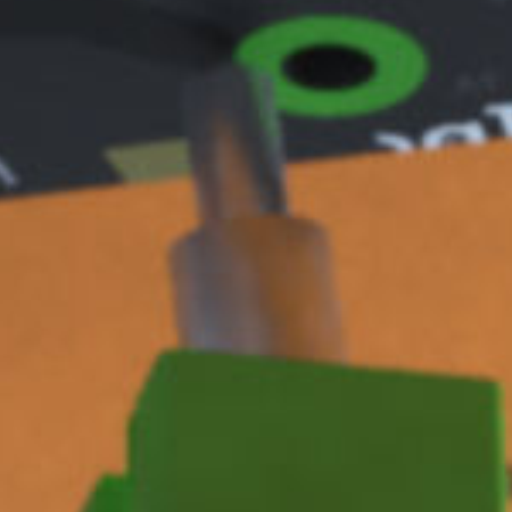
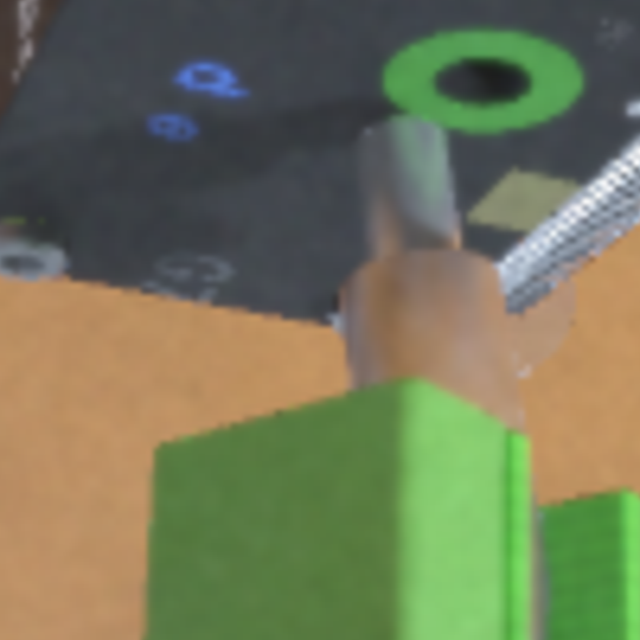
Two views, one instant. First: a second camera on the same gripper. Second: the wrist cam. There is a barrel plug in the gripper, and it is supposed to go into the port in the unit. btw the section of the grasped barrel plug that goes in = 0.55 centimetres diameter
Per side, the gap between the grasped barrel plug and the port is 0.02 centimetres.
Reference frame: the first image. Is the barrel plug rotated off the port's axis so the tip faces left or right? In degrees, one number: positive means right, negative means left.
-8
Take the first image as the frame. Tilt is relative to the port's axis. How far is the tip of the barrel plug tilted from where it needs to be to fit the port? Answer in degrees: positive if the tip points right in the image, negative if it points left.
-8°
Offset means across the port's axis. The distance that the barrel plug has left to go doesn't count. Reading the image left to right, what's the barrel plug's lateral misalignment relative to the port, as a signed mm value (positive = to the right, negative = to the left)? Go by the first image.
-6.2 mm
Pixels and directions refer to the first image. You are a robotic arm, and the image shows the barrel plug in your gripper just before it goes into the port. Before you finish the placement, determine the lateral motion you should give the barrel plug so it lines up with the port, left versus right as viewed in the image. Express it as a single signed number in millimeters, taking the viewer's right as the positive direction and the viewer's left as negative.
+6.2 mm
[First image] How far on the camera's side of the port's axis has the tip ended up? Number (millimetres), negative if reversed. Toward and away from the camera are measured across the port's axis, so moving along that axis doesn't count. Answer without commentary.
1.4
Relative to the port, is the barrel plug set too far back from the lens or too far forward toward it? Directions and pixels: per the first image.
Too far forward toward the lens, 1.4 mm.
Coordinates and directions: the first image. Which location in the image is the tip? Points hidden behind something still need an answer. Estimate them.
(225, 74)
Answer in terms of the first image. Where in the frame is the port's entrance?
(328, 67)
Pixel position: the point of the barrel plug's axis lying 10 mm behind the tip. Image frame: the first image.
(246, 230)
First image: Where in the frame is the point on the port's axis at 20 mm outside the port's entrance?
(328, 376)
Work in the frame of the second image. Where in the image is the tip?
(397, 132)
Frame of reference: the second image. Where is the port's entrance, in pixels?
(482, 81)
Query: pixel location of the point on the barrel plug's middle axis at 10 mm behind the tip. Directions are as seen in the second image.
(418, 275)
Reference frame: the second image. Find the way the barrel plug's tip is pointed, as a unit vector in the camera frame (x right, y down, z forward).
[-0.13, -0.90, 0.41]
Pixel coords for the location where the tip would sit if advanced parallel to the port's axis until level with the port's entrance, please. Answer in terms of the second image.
(398, 112)
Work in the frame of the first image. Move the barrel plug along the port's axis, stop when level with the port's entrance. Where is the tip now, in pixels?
(225, 54)
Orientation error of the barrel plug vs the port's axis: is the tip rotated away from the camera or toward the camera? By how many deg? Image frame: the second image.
4 degrees away
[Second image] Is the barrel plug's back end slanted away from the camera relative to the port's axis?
No
